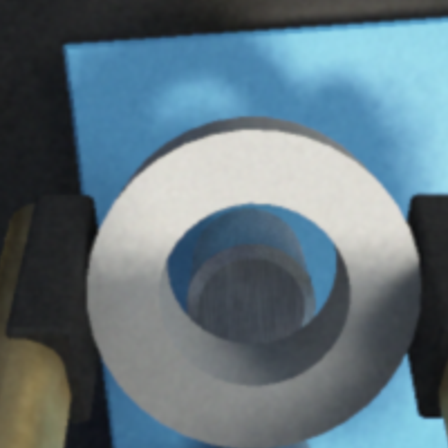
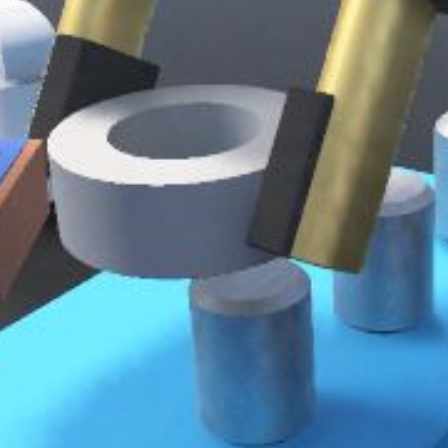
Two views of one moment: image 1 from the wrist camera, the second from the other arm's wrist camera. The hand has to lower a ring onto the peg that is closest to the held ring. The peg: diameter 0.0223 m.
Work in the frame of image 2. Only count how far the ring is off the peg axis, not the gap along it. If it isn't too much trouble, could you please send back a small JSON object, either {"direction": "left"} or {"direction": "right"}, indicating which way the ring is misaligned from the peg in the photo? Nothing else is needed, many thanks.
{"direction": "left"}
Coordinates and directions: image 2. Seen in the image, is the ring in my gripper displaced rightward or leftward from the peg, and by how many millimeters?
Leftward, 8.8 mm
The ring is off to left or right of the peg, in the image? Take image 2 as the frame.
Left
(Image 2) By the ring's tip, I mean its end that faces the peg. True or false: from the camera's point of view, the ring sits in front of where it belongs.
True
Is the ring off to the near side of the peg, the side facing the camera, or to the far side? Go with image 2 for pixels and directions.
near
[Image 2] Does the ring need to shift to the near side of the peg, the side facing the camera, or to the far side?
far
